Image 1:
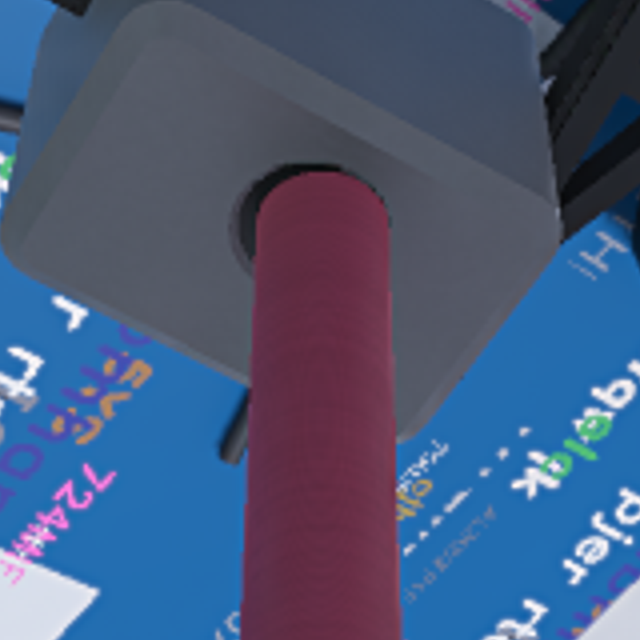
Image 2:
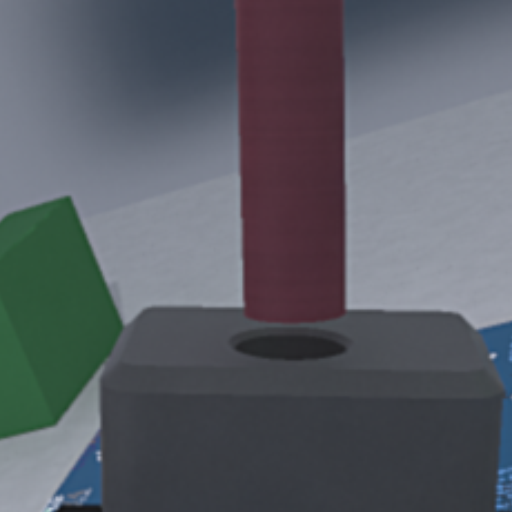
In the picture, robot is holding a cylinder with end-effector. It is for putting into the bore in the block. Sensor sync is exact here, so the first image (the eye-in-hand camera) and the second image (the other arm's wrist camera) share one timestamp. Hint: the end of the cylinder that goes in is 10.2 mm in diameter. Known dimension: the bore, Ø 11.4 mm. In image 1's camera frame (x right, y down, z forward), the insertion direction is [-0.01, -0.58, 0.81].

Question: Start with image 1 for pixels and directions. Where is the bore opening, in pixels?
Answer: (309, 231)
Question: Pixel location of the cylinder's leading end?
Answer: (322, 227)
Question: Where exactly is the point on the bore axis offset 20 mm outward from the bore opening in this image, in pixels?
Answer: (306, 371)
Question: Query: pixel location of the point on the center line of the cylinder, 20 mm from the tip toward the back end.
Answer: (321, 385)
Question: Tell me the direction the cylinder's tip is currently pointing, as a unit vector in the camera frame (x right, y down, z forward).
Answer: [-0.02, -0.63, 0.77]
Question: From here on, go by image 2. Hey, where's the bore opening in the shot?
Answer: (290, 342)
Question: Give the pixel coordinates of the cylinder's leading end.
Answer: (295, 312)
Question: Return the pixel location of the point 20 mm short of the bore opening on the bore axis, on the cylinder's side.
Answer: (293, 144)
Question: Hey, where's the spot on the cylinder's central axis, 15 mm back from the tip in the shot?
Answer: (292, 160)
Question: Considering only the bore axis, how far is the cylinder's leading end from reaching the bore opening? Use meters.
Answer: 0.0038 m
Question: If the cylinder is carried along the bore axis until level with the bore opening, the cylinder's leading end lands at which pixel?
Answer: (294, 350)
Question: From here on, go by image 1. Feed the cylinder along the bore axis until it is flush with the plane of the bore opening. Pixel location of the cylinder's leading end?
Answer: (322, 203)
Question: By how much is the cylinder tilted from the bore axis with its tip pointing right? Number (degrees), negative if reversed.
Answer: 0
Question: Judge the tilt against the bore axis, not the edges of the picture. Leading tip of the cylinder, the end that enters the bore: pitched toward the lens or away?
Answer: Toward the lens
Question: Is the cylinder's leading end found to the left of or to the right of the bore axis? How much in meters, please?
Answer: 0.0010 m right
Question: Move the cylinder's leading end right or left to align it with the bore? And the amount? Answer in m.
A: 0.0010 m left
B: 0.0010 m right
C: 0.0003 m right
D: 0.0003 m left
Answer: A
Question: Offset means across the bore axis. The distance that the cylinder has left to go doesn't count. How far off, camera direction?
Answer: 2.5 mm too close to the camera.
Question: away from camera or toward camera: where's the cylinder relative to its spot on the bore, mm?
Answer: toward camera, 2.5 mm
